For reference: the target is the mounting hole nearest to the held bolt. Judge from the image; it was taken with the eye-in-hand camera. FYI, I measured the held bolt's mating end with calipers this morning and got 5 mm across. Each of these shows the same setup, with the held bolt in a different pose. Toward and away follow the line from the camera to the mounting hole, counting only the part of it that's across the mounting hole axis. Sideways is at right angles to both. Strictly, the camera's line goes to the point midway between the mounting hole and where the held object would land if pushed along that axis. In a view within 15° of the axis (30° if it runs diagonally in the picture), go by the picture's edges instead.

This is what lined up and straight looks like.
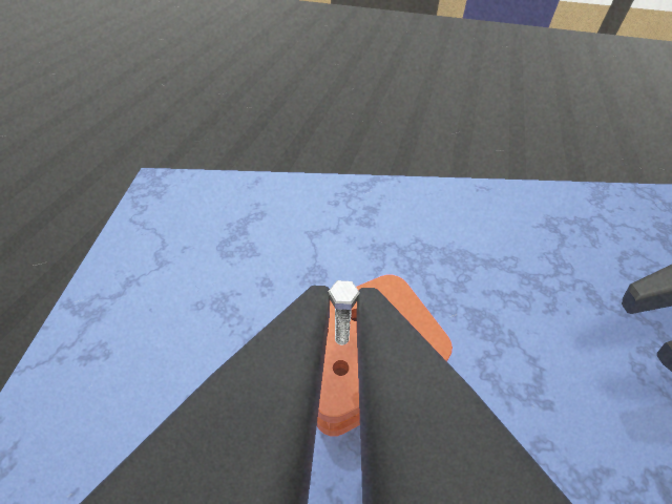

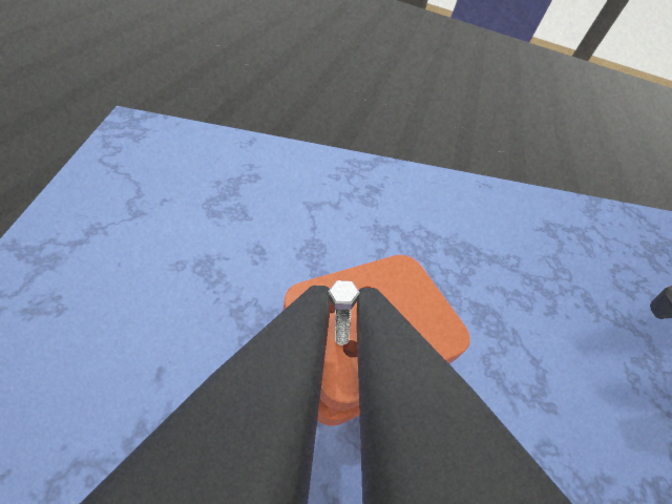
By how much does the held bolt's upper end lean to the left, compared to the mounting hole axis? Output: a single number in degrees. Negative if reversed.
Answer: 9.4
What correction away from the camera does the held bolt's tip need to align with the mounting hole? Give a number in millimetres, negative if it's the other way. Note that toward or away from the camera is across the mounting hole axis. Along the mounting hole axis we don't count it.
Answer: -1
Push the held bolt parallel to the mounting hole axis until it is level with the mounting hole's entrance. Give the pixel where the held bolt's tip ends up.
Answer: (341, 341)

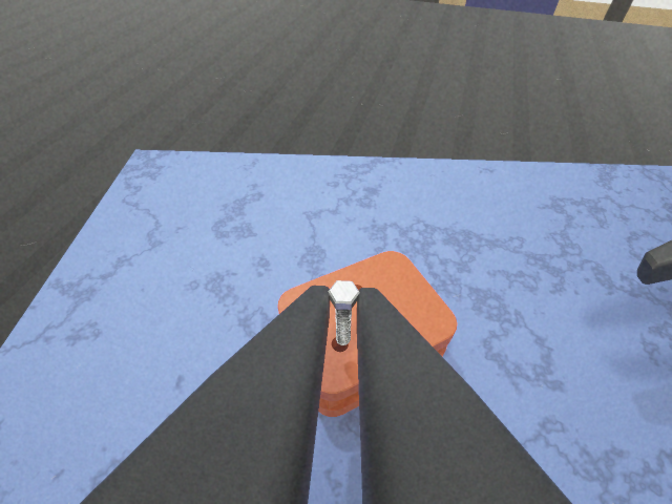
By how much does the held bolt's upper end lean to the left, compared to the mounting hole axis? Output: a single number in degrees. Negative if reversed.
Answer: 0.9
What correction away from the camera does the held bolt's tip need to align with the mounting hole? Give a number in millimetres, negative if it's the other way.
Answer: 4
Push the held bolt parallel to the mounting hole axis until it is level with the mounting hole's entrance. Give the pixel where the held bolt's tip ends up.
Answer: (342, 353)

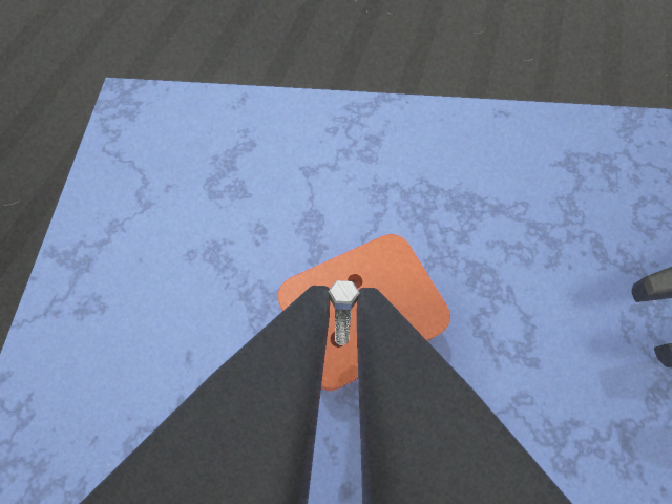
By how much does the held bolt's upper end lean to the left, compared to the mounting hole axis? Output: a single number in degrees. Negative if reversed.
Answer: 1.0
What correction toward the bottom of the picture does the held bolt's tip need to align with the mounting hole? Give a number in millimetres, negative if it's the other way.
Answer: -3
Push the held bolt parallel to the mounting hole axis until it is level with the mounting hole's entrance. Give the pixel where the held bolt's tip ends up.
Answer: (339, 347)

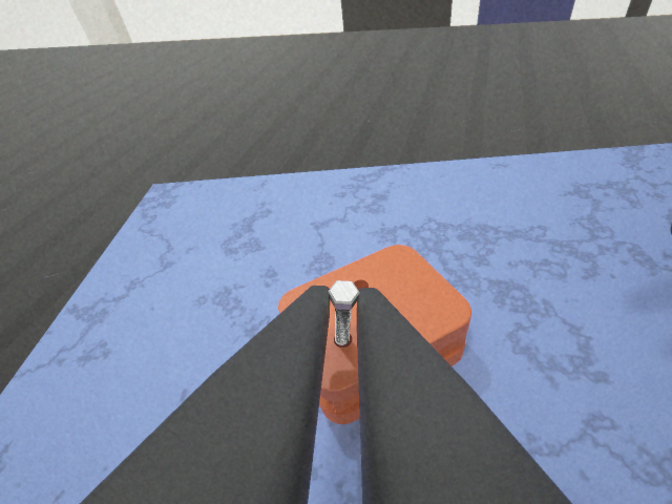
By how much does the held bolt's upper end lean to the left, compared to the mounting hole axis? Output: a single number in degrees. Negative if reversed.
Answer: -6.2
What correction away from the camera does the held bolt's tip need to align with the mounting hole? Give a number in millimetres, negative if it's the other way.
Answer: 0
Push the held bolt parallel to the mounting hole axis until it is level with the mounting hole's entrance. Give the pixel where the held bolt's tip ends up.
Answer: (342, 340)

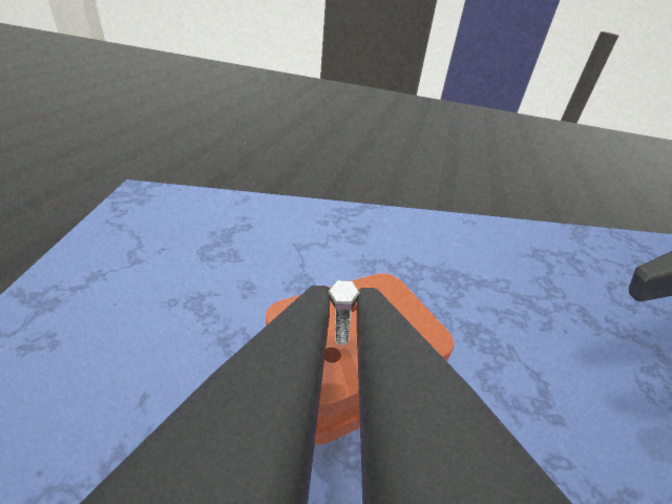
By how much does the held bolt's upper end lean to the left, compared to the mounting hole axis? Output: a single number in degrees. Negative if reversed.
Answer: 3.4
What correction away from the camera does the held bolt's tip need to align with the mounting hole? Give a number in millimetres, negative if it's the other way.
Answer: -4
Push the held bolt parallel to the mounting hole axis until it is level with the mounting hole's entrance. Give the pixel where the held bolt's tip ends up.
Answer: (340, 347)

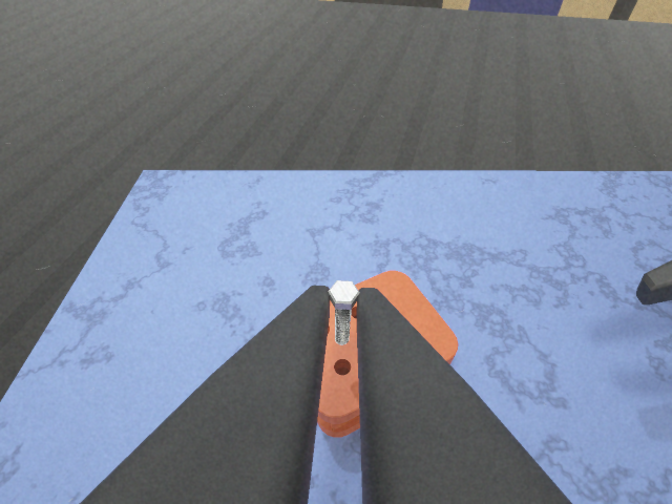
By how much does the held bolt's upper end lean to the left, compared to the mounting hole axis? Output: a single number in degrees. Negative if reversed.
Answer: -2.1
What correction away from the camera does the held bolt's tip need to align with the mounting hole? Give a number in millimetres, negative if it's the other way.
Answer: -1
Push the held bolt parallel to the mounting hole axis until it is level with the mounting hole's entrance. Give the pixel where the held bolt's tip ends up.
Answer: (342, 363)
